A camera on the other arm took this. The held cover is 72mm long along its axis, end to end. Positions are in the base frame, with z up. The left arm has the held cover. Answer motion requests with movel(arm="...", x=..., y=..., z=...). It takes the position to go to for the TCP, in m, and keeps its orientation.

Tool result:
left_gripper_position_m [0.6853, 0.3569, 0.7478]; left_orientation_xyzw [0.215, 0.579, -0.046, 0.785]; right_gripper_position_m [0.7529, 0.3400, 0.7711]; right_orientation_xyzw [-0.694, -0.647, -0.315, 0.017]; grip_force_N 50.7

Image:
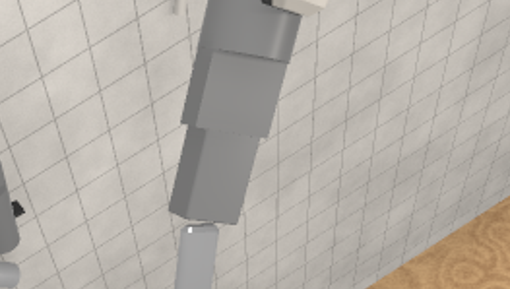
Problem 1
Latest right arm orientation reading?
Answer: [-0.694, -0.647, -0.315, 0.017]
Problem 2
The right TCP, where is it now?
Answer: [0.7529, 0.3400, 0.7711]
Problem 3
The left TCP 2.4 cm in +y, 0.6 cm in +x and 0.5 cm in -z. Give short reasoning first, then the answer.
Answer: Now at [0.6853, 0.3569, 0.7478]
Move by [0.0060, 0.0240, -0.0050]
x: 0.6853 + 0.0060 = 0.6913
y: 0.3569 + 0.0240 = 0.3809
z: 0.7478 - 0.0050 = 0.7428
Answer: movel(arm="left", x=0.6913, y=0.3809, z=0.7428)
